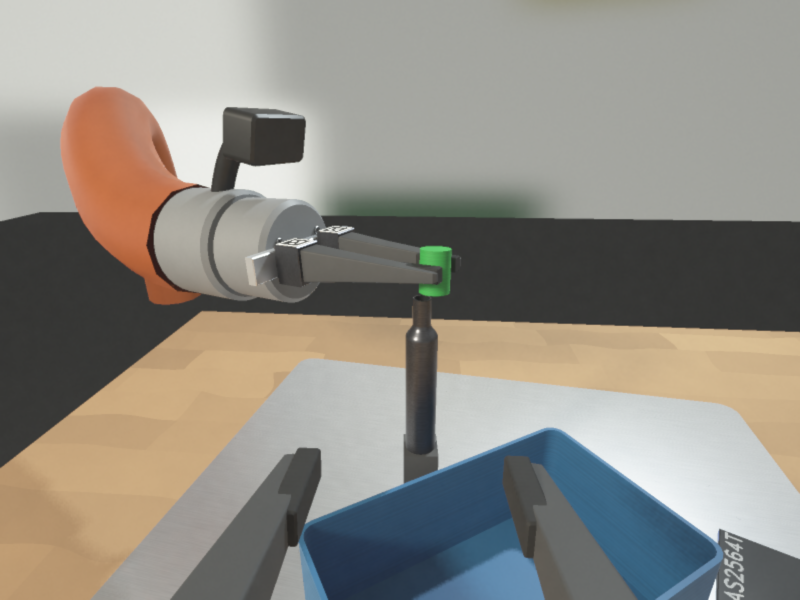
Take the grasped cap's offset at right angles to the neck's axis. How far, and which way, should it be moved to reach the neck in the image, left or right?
6.3 mm left
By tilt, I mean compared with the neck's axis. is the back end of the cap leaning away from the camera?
yes
